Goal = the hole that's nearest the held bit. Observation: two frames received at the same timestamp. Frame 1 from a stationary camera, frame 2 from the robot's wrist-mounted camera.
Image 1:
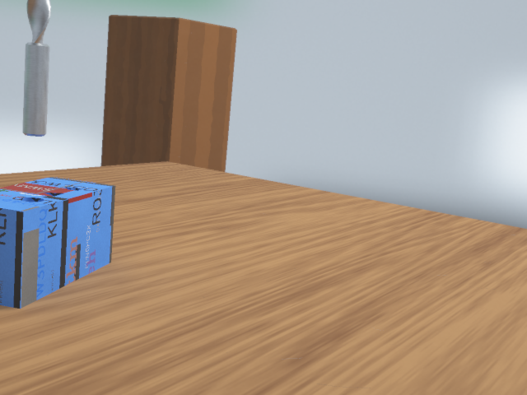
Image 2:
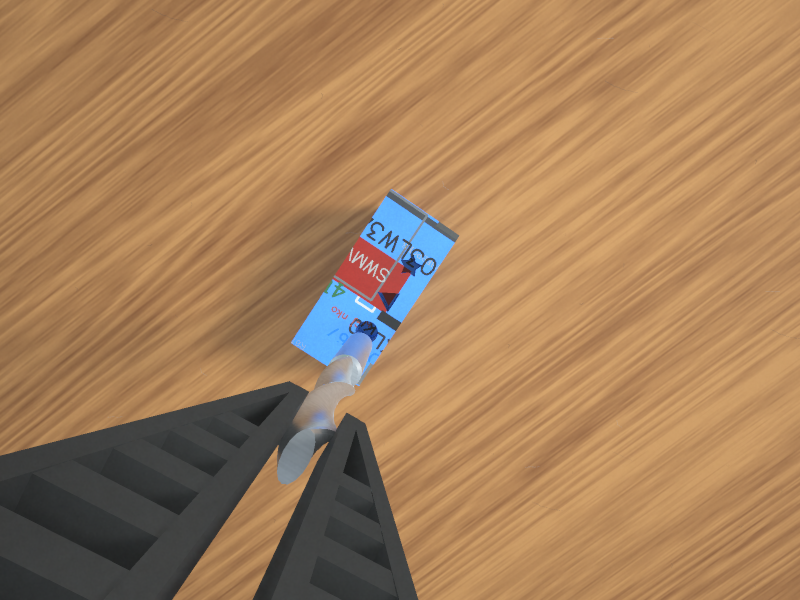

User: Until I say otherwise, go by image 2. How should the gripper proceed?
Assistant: It's lined up and straight, so slide it straight in.
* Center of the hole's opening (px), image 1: [32, 199]
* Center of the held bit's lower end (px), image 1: [34, 135]
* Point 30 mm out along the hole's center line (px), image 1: [34, 131]
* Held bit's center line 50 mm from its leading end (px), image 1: [38, 16]
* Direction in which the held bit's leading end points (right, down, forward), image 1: [-0.09, 0.98, 0.17]
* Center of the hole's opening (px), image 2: [366, 332]
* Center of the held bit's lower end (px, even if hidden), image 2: [359, 344]
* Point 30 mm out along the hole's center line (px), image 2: [359, 345]
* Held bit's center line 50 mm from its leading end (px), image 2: [337, 384]
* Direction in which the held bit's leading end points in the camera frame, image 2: [-0.02, -0.09, 1.00]
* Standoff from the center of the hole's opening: 28.3 mm
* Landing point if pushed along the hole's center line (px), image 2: [366, 332]
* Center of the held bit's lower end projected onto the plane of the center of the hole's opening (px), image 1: [32, 199]

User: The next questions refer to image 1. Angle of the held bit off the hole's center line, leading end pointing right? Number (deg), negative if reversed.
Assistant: 0
